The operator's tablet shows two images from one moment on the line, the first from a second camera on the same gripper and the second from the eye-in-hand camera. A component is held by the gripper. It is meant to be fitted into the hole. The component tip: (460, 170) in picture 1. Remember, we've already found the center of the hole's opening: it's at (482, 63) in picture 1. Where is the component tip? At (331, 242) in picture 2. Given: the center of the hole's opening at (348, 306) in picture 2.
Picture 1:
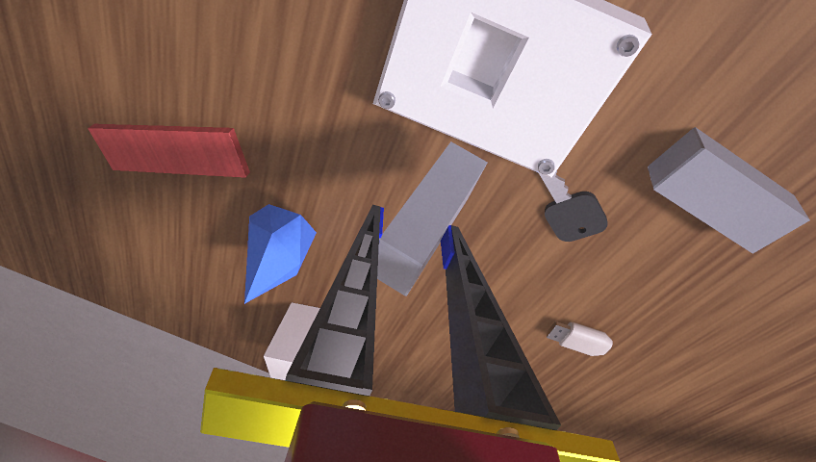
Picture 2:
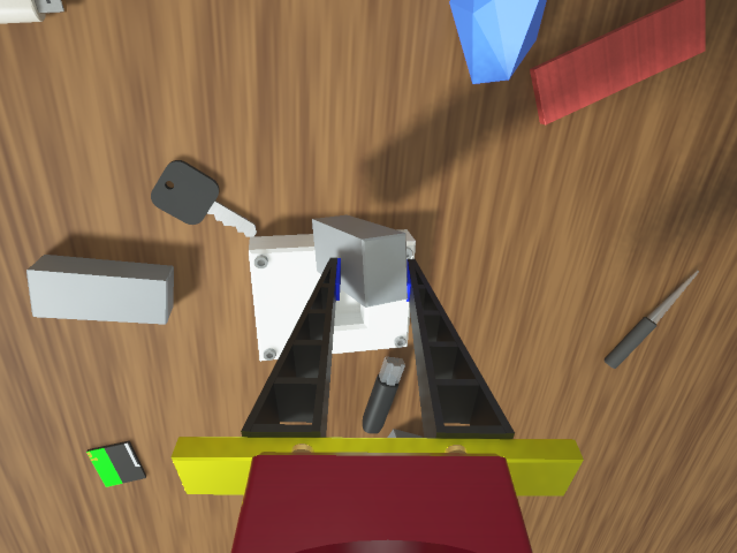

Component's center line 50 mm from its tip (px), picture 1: (403, 254)
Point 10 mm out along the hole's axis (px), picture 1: (479, 74)
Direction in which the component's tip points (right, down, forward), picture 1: [0.47, -0.67, 0.57]
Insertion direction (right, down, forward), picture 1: [0.22, -0.65, 0.73]
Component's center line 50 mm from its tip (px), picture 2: (376, 265)
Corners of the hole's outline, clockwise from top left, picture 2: (330, 285), (365, 283), (364, 325), (331, 328)
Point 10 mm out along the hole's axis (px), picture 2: (351, 316)
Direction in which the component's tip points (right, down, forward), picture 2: [-0.40, -0.23, 0.89]
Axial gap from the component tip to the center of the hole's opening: 10.0 mm
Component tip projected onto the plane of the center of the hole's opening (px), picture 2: (328, 234)
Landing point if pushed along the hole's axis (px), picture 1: (463, 157)
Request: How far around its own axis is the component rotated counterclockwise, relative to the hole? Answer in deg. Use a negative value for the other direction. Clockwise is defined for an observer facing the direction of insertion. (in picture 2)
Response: +1
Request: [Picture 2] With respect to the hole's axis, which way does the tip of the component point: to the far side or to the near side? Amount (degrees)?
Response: Far side, 8 degrees
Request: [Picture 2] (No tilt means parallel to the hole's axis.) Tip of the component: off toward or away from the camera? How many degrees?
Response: Away, 8°
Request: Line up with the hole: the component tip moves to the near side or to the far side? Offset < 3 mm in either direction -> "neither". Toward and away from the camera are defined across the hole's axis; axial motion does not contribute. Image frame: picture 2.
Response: Far side
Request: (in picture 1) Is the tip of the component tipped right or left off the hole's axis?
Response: Right
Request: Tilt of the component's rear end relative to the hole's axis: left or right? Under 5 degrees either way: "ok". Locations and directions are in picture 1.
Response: Left
